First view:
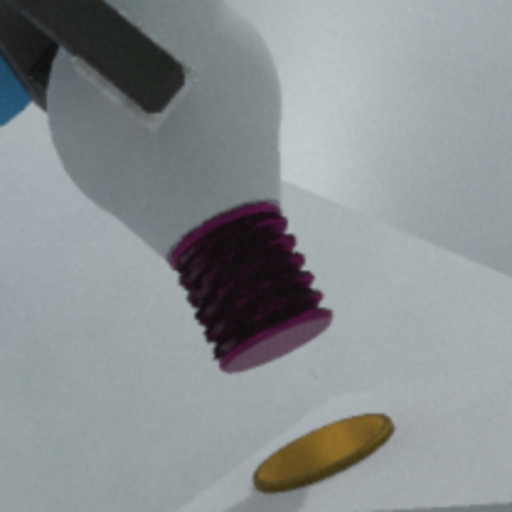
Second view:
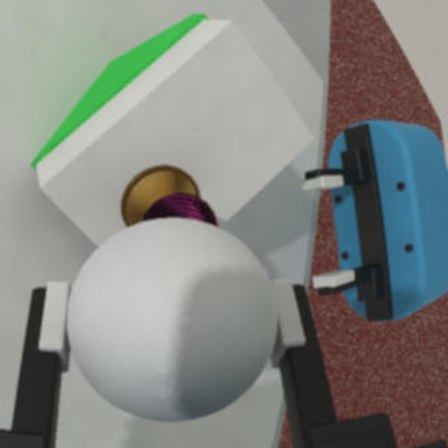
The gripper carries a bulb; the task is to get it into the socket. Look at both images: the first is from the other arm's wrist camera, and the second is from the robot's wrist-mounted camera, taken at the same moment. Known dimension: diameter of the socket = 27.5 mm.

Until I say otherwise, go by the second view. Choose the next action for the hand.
Swing the bulb's tail end 20° to the right, pivoting on its leading end. Shift the bulb 1 mm toward the bottom of the picture. Then guide it straight in.
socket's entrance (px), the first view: [319, 447]
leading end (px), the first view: [277, 346]
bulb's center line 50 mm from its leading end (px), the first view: [176, 134]
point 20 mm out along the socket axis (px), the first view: [279, 360]
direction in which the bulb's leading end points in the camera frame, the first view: [0.41, 0.90, -0.16]
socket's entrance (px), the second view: [162, 205]
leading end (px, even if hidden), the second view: [180, 227]
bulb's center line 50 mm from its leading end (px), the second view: [173, 306]
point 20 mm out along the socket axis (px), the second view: [178, 226]
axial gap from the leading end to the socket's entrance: 23 mm
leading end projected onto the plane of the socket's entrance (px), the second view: [161, 203]
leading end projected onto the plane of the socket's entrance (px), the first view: [323, 445]

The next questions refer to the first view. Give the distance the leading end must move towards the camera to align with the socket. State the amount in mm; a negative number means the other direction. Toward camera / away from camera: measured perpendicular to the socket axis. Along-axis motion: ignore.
0

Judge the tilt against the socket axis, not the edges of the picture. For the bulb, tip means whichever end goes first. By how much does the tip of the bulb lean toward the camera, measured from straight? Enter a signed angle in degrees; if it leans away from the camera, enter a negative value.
20°

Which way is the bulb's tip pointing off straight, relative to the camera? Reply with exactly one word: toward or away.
toward
